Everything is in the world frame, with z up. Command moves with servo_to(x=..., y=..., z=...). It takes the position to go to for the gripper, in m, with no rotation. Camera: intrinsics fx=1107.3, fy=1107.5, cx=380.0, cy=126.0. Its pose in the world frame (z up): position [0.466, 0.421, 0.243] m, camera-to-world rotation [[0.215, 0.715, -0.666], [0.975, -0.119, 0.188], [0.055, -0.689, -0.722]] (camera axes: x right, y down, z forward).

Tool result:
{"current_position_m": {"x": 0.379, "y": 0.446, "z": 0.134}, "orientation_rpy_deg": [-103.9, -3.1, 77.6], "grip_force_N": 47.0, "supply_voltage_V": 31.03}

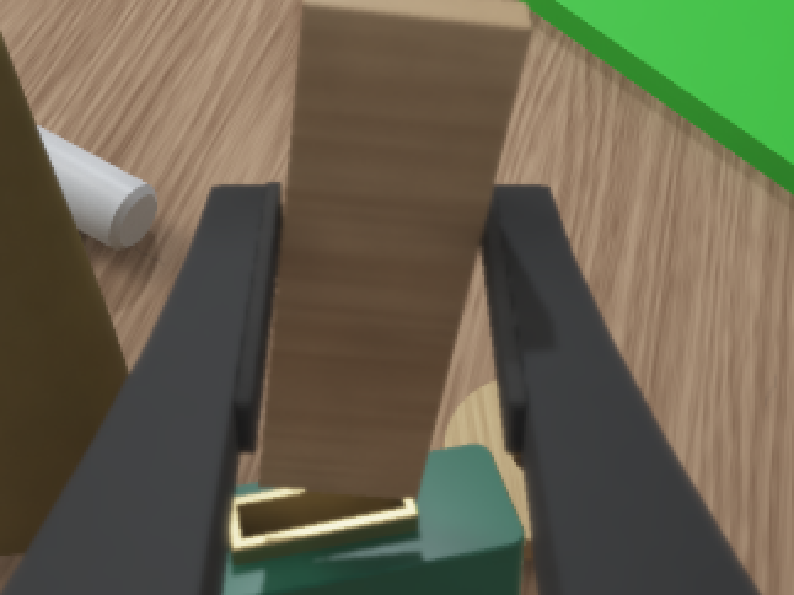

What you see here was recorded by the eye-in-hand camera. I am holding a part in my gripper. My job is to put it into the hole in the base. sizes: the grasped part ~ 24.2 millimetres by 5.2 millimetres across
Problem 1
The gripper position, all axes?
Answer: {"x": 0.379, "y": 0.446, "z": 0.134}

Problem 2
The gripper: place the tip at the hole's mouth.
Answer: servo_to(x=0.379, y=0.443, z=0.126)

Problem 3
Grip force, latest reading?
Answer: 47.0 N
